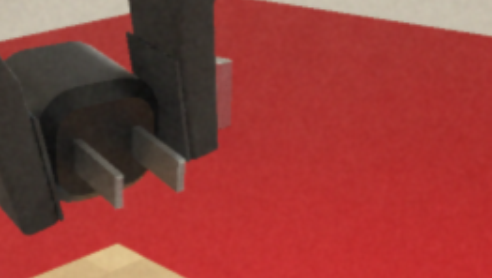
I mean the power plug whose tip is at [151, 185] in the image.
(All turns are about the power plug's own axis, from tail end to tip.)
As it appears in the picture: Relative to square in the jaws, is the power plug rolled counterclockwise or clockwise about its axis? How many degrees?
Clockwise, 11°

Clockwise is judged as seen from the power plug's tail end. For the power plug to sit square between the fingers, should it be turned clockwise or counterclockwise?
Clockwise
